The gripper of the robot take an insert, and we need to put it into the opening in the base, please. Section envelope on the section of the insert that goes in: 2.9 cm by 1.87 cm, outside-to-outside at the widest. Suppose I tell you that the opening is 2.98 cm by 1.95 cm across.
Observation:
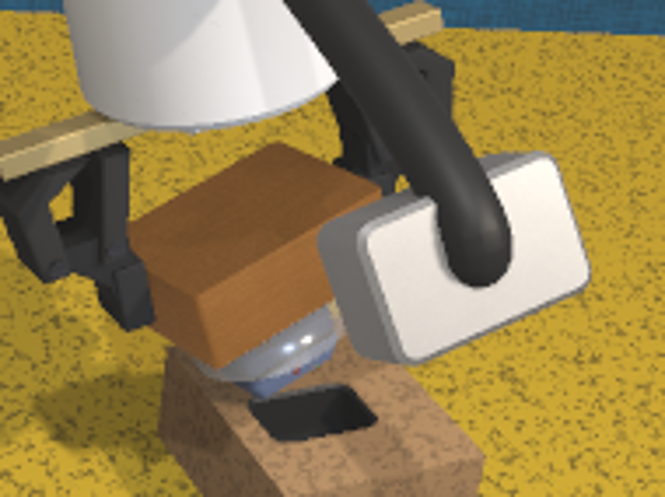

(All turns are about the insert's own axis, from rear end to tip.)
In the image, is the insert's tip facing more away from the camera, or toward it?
Away
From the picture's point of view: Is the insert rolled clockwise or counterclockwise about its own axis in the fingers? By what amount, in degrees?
8 degrees counterclockwise
